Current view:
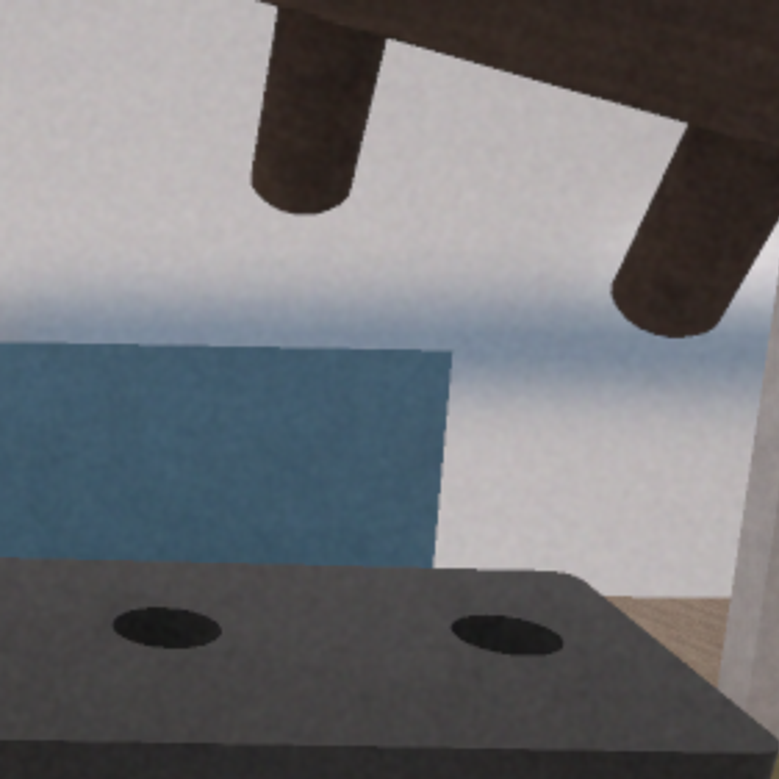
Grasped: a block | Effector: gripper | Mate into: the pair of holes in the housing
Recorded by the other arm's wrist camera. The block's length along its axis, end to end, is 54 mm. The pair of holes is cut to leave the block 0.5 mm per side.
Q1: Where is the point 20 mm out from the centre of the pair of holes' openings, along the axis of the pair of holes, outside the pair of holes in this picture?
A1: (372, 369)

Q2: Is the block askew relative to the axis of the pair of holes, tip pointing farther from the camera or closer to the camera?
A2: farther

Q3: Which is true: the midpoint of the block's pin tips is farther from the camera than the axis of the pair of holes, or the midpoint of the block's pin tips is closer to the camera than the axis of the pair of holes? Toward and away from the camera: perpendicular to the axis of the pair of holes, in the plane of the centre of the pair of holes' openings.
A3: farther

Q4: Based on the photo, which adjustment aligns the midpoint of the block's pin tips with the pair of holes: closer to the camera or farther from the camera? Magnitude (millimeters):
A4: closer, 5.4 mm

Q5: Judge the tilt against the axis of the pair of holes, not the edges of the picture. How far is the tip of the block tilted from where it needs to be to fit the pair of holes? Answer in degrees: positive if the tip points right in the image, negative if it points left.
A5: -8°

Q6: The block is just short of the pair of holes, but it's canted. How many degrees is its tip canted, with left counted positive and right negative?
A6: +8°

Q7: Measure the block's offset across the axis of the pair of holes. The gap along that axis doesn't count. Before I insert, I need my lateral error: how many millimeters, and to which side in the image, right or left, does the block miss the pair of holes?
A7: 5.6 mm, right

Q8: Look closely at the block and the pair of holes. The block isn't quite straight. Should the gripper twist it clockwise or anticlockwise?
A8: anticlockwise

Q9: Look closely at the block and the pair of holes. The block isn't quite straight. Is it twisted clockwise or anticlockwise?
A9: clockwise

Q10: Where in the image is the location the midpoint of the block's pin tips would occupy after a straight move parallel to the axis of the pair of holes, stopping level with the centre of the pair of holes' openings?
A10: (413, 616)

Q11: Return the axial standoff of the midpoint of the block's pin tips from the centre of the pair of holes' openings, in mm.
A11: 28.2 mm

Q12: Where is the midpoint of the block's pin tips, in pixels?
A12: (473, 246)

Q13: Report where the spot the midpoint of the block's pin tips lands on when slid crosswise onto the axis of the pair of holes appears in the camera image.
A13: (389, 247)

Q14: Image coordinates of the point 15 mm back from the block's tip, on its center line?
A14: (547, 34)
